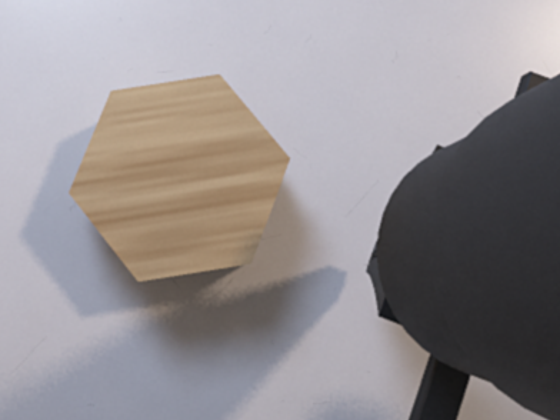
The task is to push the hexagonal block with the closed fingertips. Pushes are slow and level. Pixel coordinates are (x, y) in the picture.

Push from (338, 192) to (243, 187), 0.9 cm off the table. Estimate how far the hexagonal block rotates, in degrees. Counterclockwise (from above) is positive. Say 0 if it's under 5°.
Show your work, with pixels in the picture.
In the picture, it goes mostly left.
The center of mass is at (181, 181).
The push's line passes through the center of mass.
Pushing left, through the center of mass, slides it with almost no turn.
Answer: 0
